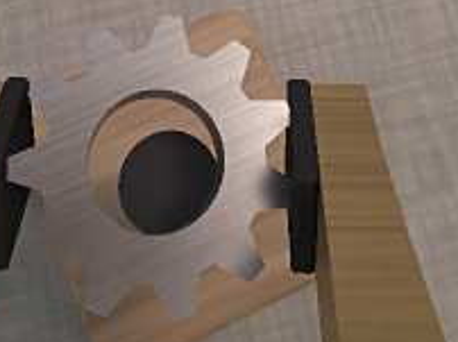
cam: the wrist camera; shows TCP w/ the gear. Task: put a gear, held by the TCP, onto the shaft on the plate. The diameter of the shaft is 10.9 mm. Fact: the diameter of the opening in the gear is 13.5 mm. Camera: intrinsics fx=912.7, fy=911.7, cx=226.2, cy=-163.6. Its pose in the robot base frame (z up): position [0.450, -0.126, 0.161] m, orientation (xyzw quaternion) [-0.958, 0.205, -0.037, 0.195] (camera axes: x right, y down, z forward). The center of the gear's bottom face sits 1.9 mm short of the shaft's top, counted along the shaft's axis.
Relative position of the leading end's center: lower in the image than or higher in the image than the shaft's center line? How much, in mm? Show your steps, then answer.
Leading end at (152, 164), shaft at (169, 183)
Gap along the axis ≈ 1.9 mm
Pushed straight on, it lands at (154, 165)
Its miss has a component of 18.7 px up in the image
Scale that way ≈ 9.96 px/mm
Offset = 18.7 / 9.96 = 1.9 mm
Final answer: 1.9 mm higher
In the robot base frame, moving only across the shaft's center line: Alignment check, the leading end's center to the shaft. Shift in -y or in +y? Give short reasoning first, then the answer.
Move right ≈ 1.7 mm, along [0.91, -0.41, 0.00]
Move down in the image ≈ 1.9 mm, along [-0.41, -0.91, 0.00]
y: 1.7 × -0.41 + 1.9 × -0.91 = -2.4 mm
Final answer: -y
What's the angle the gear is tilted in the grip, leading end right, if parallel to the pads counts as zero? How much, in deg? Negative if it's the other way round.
-7
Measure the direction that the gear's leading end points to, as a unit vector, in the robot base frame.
[-0.11, 0.06, -0.99]
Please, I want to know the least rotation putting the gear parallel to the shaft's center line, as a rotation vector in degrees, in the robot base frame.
[-3, -6, 0]
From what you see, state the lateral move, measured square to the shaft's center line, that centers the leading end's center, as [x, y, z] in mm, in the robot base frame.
[0.8, -2.4, 0.0]
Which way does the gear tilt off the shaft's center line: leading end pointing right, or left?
Left
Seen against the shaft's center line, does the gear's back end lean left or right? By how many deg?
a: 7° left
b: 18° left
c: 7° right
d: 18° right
c
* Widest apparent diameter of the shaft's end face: 110 px
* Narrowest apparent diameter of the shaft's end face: 102 px
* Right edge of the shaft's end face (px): (220, 183)
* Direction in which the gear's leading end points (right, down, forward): [-0.11, 0.38, 0.92]
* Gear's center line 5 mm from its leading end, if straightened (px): (148, 161)
